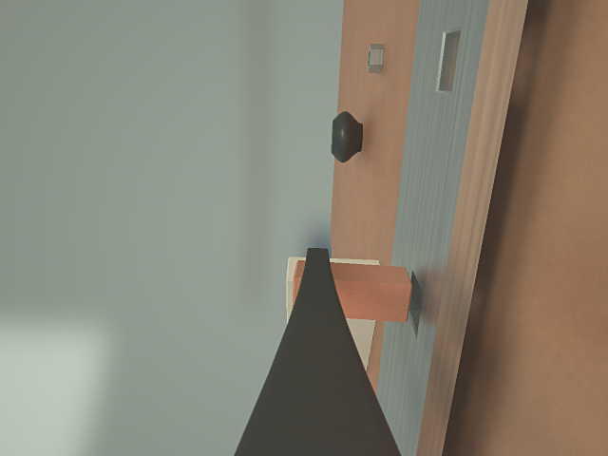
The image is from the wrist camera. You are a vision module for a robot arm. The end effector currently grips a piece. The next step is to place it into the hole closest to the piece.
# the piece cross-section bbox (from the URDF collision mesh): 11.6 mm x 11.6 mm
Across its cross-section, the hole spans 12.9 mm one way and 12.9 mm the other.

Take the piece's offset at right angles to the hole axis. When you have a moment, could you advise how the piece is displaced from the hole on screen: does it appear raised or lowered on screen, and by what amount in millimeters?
Raised, 2.3 mm
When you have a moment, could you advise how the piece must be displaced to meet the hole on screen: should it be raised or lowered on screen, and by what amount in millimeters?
Lowered, 2.3 mm
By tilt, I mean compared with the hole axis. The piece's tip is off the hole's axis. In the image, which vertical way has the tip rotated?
Down
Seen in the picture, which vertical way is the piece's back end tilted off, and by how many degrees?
Up, 2°
